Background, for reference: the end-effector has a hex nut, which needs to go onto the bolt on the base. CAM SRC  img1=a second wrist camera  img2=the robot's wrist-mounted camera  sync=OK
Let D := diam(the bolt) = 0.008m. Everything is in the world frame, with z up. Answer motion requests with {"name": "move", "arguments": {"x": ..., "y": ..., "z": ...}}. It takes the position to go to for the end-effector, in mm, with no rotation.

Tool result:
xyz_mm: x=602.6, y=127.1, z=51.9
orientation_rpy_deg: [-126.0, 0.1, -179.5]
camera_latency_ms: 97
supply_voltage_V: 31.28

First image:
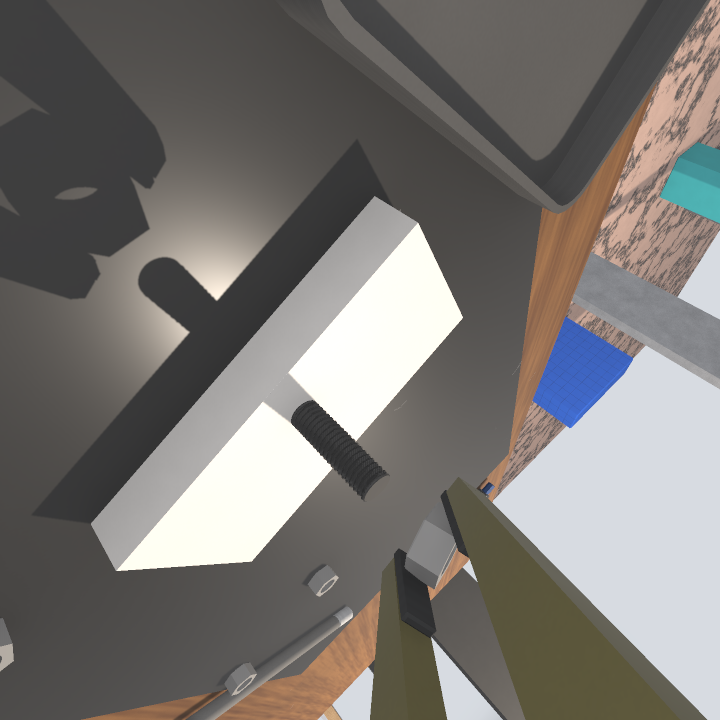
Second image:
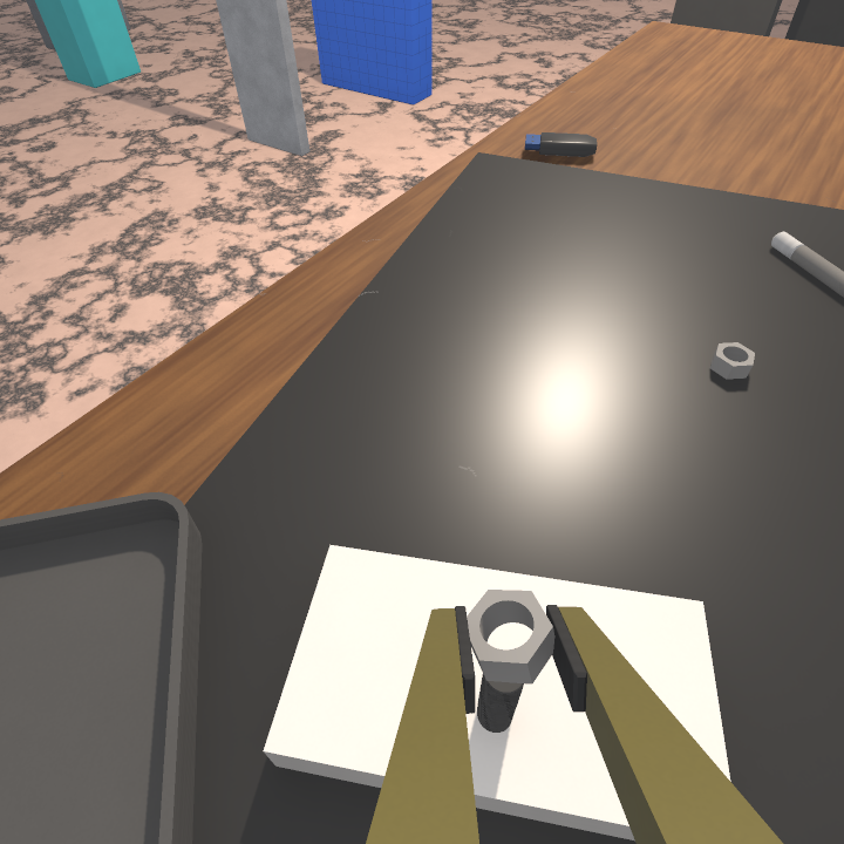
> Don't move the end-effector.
{"name": "move", "arguments": {"x": 602.6, "y": 127.1, "z": 51.9}}
